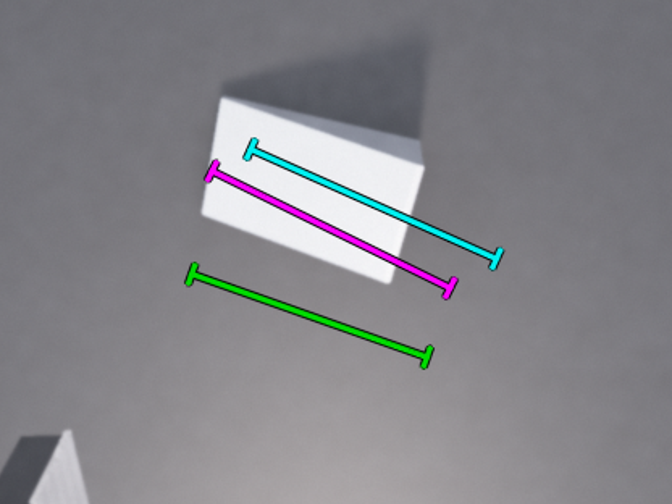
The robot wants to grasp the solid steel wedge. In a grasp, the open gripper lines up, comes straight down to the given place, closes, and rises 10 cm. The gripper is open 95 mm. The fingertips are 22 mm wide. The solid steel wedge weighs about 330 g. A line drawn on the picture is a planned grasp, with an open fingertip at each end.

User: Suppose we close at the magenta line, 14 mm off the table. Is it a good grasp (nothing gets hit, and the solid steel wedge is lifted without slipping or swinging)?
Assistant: No
